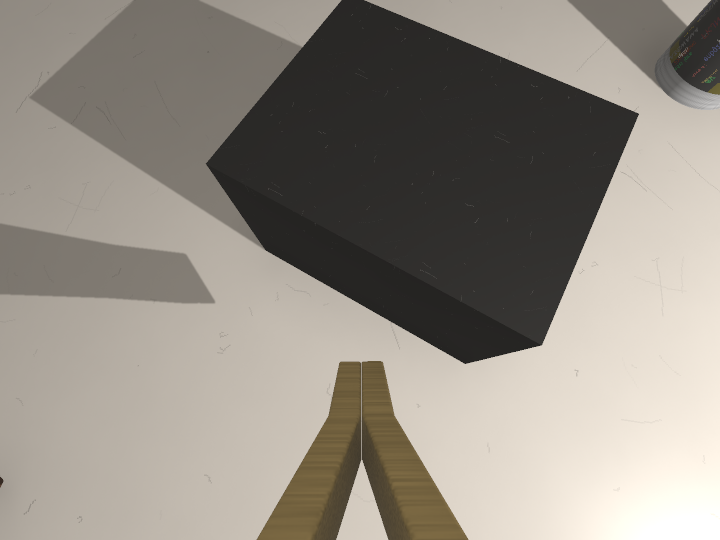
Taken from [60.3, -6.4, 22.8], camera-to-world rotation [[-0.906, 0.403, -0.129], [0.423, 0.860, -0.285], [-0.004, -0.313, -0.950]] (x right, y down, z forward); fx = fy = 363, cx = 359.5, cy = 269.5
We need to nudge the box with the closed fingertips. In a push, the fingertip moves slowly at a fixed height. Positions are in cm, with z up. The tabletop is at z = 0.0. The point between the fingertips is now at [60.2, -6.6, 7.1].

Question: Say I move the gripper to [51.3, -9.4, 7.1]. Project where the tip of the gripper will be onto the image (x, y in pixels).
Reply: [508, 241]

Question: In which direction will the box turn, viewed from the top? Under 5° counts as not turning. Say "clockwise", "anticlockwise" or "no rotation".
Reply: anticlockwise
